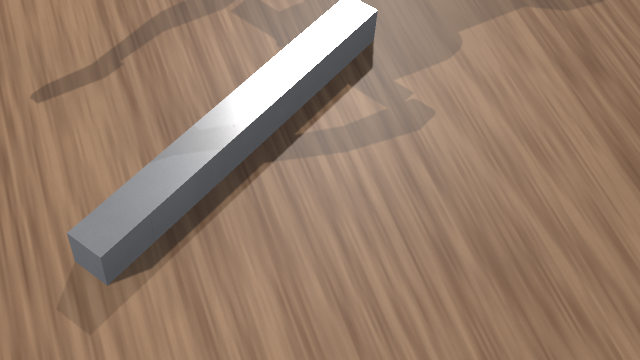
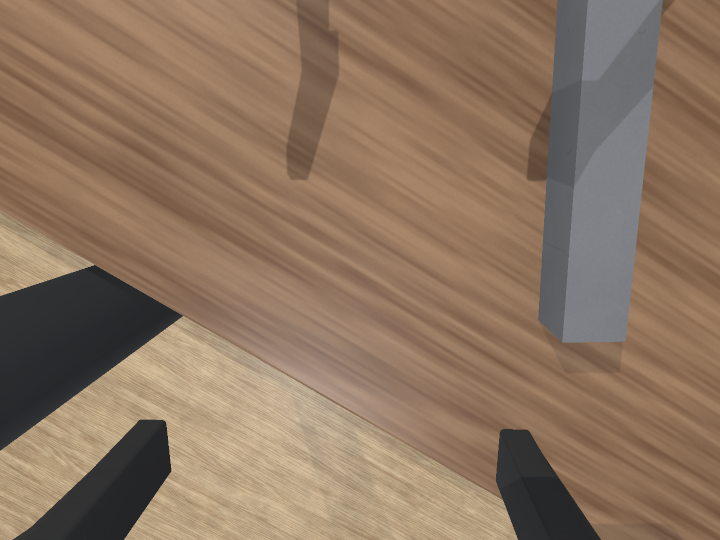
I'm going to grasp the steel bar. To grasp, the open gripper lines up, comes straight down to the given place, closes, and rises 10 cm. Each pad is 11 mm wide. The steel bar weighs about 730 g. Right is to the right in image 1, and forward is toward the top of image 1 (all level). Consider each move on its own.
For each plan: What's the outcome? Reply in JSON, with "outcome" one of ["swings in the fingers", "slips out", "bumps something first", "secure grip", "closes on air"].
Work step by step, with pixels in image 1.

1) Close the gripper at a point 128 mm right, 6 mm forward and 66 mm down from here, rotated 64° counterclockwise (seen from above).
Open fingertips: [158, 199] and [303, 152]
Their height above the table: 7 mm
Way in: a finger hits the steel bar at [139, 174].
Answer: {"outcome": "bumps something first"}

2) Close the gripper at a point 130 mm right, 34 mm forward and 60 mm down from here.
Open fingertips: [187, 87] and [298, 162]
Their height above the table: 14 mm
Way in: clear.
The fingers overlap it by 9 mm from their tips.
Width at the pads: 20 mm
Once gripped, the pads press on it head-on.
Weight: about 730 g
Center of mass: [239, 124], 1 mm horizontally from the middle of where it's gripped
The pads can hold that.
Answer: {"outcome": "secure grip"}
